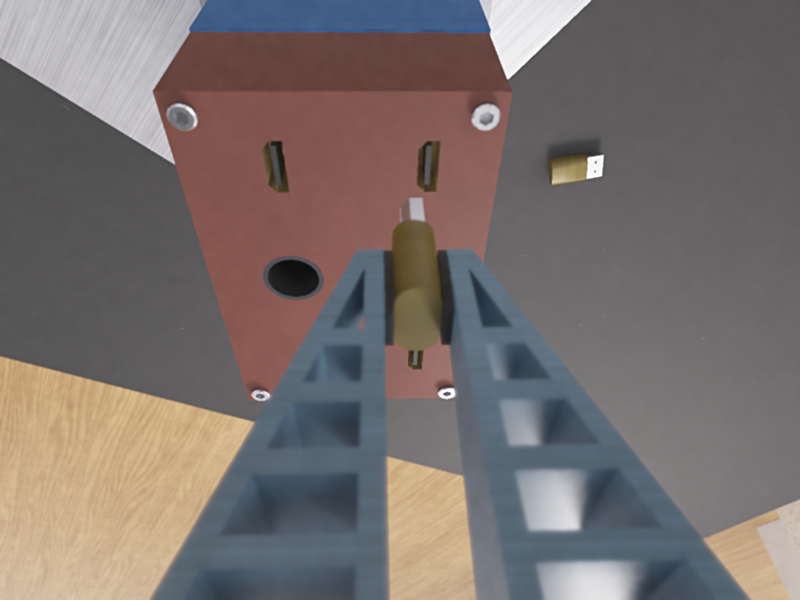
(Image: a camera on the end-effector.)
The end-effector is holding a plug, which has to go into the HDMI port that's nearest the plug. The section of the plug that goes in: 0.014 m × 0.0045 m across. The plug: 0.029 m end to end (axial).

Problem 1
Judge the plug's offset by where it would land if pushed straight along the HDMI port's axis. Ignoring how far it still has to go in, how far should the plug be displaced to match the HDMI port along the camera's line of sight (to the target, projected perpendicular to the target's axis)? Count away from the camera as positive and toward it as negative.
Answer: +1.4 mm
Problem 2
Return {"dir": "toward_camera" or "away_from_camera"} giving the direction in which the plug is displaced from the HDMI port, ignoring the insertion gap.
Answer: {"dir": "toward_camera"}
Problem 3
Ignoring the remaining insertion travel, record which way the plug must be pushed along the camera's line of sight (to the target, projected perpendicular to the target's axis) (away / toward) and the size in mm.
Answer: Away, 1.4 mm
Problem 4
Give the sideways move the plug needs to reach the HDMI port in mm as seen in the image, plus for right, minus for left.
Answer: +5.4 mm
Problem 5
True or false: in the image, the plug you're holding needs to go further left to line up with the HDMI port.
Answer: False
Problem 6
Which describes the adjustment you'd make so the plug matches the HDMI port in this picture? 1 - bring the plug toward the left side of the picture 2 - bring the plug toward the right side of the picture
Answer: 2
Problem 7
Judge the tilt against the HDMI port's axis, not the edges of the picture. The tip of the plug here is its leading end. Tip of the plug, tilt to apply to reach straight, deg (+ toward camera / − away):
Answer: 2°
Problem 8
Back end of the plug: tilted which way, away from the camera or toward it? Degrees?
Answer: Toward the camera, 2°
